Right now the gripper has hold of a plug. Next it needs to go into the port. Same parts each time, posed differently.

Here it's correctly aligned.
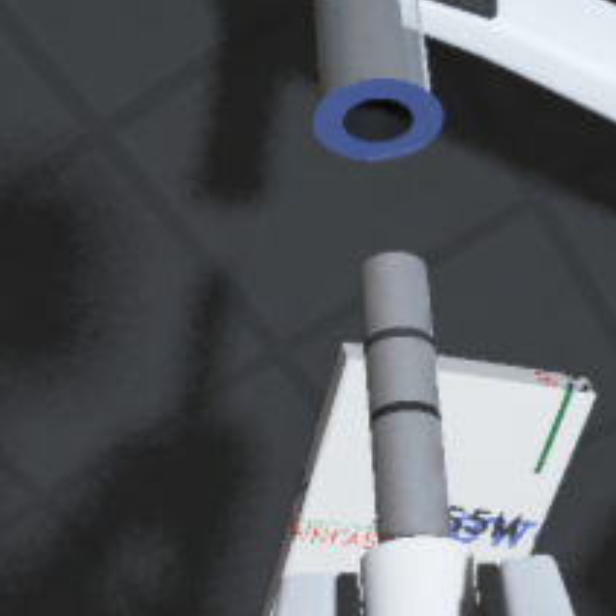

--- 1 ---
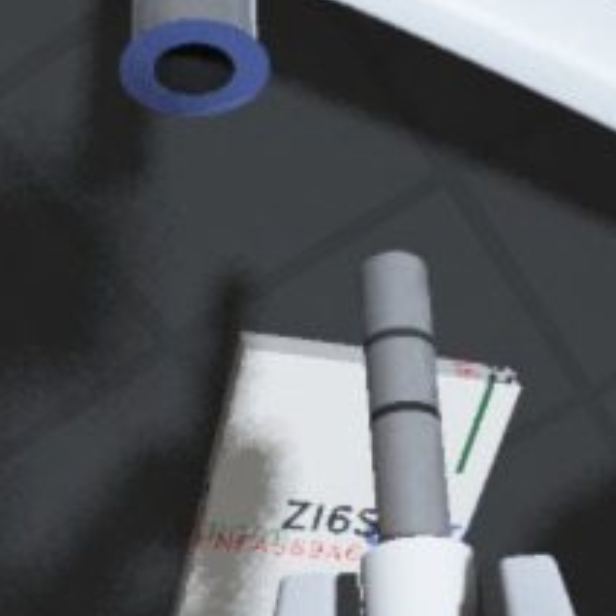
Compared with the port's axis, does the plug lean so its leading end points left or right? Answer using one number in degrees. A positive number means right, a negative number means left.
0
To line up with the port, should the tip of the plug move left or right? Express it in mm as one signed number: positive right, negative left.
-16.7
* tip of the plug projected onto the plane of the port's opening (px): [384, 182]

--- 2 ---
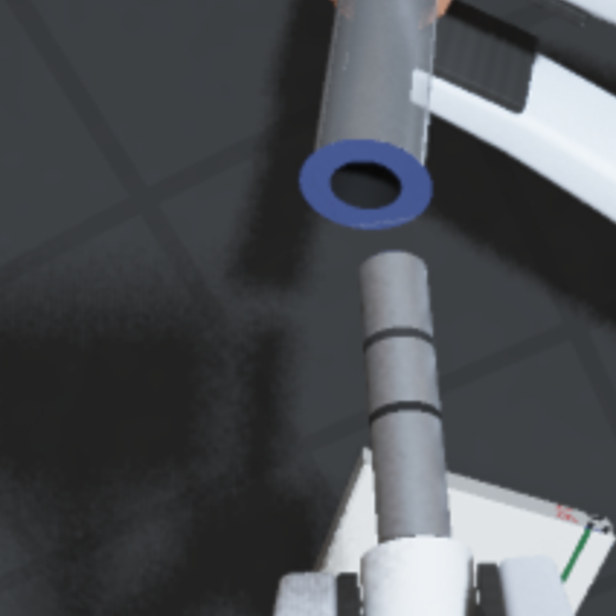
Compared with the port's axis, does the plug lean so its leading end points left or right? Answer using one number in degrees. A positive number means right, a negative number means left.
-9
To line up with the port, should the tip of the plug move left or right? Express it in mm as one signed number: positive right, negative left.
-3.3
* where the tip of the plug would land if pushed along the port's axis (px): [399, 185]

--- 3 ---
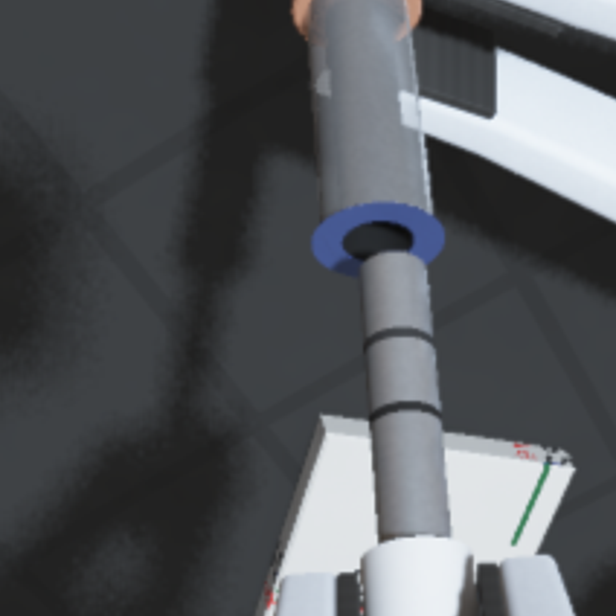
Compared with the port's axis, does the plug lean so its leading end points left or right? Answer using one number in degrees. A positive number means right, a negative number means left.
0
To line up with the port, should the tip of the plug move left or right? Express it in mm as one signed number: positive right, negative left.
-1.1
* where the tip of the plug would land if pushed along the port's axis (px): [387, 220]

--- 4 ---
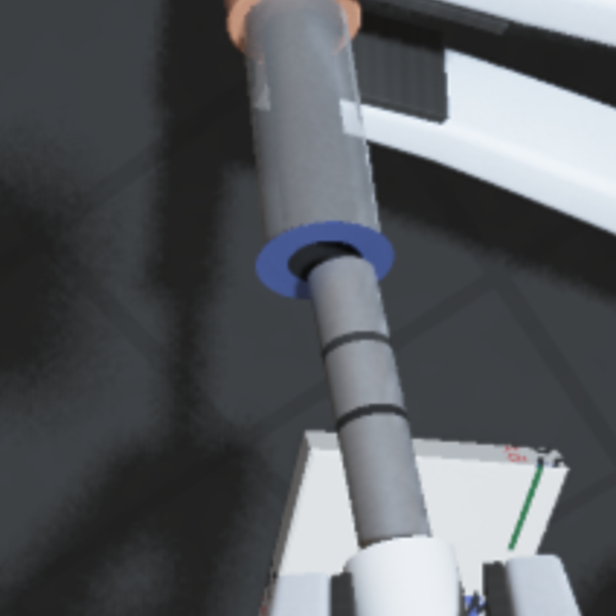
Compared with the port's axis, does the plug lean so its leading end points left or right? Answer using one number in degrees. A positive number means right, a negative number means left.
-4
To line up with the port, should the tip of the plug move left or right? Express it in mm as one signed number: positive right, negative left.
-1.3
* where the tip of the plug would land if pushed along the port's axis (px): [338, 259]
